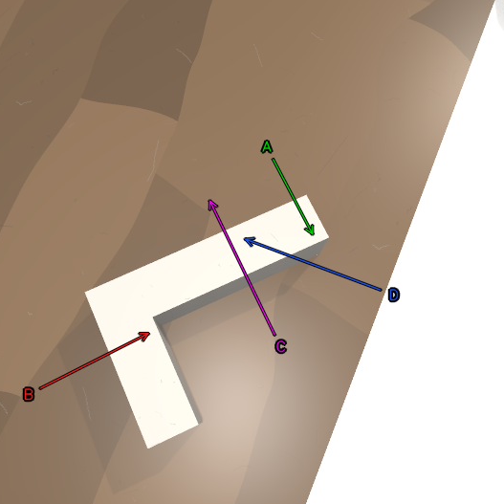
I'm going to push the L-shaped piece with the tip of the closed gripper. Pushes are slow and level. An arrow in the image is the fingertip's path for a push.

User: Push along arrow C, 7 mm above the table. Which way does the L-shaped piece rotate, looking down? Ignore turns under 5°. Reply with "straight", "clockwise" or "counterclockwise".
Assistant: counterclockwise
